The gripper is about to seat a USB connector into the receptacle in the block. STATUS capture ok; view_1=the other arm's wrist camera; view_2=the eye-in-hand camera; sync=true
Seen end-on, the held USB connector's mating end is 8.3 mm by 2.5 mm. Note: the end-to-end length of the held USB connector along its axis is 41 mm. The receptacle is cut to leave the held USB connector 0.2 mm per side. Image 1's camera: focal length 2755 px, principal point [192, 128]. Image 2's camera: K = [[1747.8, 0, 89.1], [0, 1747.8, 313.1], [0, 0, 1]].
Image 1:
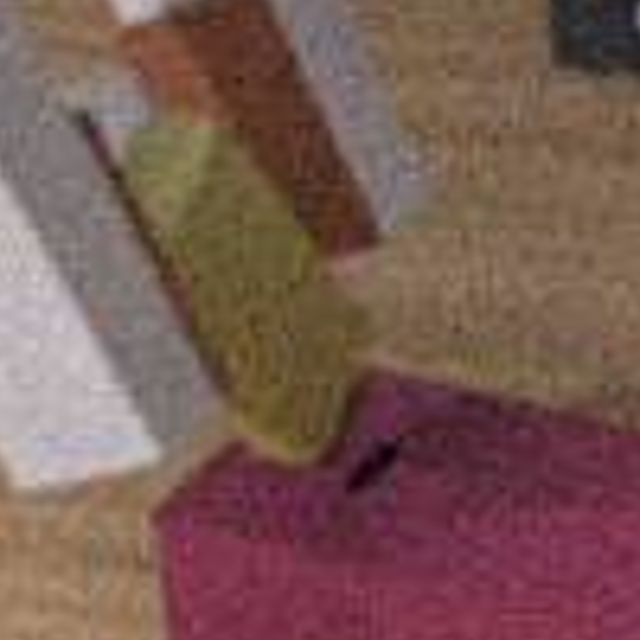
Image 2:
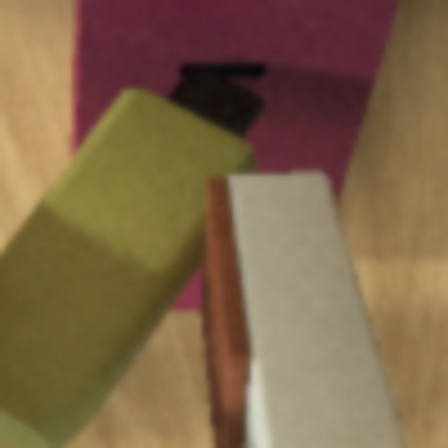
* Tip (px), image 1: [340, 422]
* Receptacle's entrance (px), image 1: [372, 467]
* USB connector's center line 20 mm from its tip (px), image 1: [255, 314]
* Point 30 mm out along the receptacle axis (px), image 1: [347, 163]
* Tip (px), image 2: [228, 86]
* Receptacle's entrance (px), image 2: [222, 70]
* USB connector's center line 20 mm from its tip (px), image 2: [117, 238]
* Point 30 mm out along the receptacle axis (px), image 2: [238, 349]
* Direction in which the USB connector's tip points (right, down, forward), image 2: [0.53, -0.74, 0.41]
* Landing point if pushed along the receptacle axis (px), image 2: [226, 52]
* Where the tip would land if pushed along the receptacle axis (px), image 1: [343, 459]

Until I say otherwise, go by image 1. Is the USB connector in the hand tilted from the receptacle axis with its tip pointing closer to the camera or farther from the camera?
Farther

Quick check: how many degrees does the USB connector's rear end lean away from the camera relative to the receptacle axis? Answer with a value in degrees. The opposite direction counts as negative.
-28

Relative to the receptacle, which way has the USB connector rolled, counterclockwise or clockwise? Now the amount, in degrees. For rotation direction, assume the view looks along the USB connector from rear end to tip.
1° counterclockwise

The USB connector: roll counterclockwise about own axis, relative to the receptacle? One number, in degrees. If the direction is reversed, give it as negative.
1

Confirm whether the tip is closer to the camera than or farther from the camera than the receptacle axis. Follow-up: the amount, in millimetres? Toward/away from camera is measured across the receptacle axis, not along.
1.6 mm farther

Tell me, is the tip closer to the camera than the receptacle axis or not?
No

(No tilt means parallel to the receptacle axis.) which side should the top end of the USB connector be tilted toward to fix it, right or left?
right
